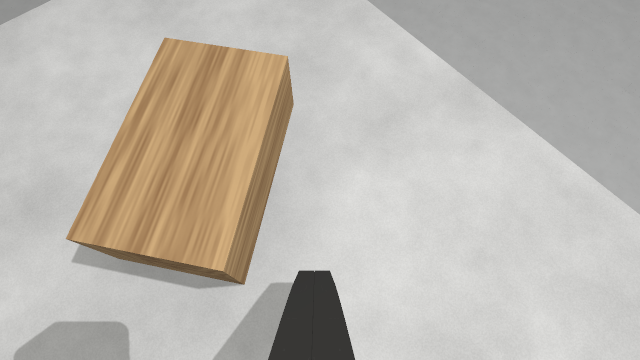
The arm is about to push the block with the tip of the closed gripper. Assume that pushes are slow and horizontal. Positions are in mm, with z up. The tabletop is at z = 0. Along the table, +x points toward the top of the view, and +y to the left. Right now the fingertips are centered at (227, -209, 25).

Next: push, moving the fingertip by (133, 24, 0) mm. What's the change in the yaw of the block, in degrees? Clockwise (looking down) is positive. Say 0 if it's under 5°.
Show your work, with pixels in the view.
The push goes from (314, 276) to (273, 34).
In the view, it goes mostly up.
The center of mass is at (203, 157). Projected to the push's height, it's at (199, 152).
The push's line passes right of the center of mass.
Pushing up, right of the center of mass, turns it counterclockwise.
Answer: -14
